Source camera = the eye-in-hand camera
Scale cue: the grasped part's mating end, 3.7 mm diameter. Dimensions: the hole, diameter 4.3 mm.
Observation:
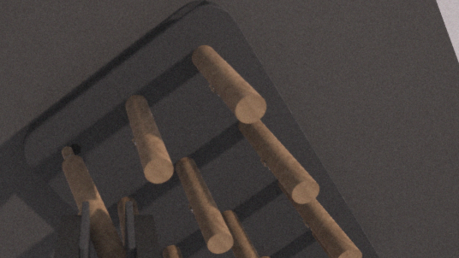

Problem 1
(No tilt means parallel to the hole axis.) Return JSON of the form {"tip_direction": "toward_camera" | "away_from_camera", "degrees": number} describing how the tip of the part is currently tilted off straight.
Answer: {"tip_direction": "toward_camera", "degrees": 6}

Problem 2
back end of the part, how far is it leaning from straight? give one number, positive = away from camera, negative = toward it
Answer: +6°

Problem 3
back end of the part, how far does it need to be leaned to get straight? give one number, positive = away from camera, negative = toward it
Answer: -6°

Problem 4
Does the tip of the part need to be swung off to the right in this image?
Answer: Yes.

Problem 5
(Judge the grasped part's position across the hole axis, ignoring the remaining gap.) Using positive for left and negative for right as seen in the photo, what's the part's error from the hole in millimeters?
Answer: +2.7 mm

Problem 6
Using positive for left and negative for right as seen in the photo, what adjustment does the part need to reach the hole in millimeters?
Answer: -2.7 mm
